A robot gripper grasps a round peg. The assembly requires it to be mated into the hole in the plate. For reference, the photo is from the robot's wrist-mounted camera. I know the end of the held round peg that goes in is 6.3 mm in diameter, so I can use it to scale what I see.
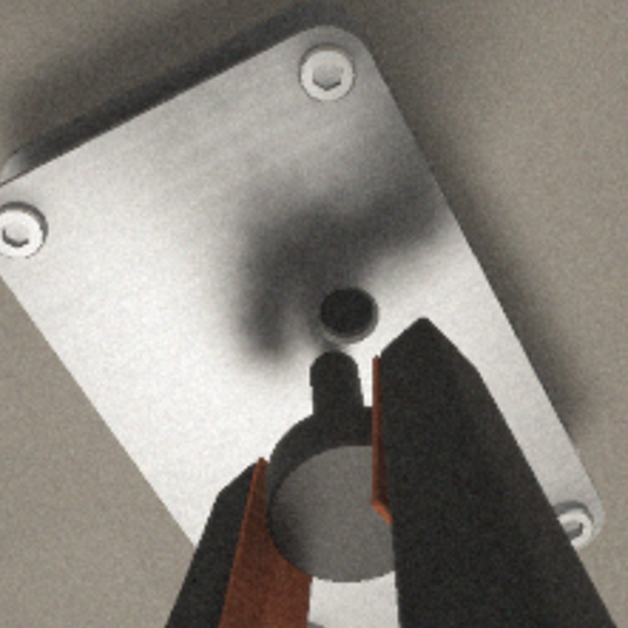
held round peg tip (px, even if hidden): (333, 369)
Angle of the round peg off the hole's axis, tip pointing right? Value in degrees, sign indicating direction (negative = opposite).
-1
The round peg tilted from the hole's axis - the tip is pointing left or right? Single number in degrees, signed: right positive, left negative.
-1
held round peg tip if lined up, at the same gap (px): (348, 330)
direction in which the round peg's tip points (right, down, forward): [-0.11, -0.36, 0.93]
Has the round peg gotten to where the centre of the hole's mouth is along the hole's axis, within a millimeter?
no
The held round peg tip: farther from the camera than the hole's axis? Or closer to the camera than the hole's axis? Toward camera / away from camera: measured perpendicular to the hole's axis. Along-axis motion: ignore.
farther
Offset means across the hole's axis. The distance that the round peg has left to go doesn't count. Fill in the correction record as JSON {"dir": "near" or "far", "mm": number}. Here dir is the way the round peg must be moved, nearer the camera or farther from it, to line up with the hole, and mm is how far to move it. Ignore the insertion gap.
{"dir": "near", "mm": 5}
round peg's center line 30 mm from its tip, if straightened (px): (349, 518)
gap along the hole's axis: 4 mm
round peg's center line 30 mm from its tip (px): (353, 514)
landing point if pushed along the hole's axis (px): (332, 354)
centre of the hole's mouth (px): (346, 315)
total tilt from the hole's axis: 1 degree
